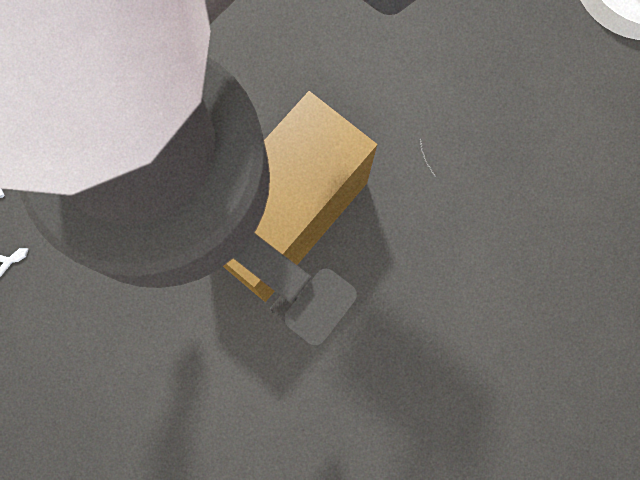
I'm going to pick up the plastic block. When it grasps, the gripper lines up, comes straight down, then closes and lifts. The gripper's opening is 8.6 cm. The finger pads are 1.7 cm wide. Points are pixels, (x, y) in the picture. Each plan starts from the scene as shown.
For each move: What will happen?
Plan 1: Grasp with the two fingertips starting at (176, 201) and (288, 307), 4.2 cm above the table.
It's held firmly, and lifts cleanly.
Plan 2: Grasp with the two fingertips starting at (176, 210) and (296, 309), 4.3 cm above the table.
It's held firmly, and lifts cleanly.
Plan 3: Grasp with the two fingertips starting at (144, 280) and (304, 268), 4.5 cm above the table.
It slips out as the fingers close.
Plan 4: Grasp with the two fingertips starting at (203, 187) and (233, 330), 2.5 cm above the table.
It slips out as the fingers close.
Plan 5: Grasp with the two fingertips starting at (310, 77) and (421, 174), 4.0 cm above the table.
The fingers miss it, and close on air.
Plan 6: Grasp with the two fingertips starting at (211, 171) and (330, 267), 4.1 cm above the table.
It's held firmly, and lifts cleanly.
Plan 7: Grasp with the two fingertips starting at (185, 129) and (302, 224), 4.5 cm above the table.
A finger hits the plastic block on the way in.
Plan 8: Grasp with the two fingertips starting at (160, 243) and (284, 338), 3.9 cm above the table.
The fingers miss it, and close on air.
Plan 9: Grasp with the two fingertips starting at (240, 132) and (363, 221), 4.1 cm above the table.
It's held firmly, and lifts cleanly.
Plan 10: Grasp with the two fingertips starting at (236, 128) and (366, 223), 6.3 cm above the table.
It's held firmly, and lifts cleanly.
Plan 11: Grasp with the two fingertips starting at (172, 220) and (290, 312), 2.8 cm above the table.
It's held firmly, and lifts cleanly.
